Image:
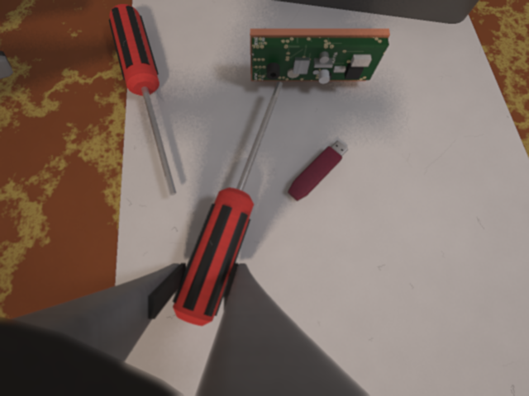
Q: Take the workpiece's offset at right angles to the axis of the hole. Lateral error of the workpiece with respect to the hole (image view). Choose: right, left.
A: Right
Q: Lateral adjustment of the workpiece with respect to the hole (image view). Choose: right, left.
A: Left
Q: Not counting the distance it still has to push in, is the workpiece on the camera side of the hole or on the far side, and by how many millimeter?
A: On the far side, 3.7 mm.
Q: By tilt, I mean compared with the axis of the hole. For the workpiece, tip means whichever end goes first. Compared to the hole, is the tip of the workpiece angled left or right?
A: Right.
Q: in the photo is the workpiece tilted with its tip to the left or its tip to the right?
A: right
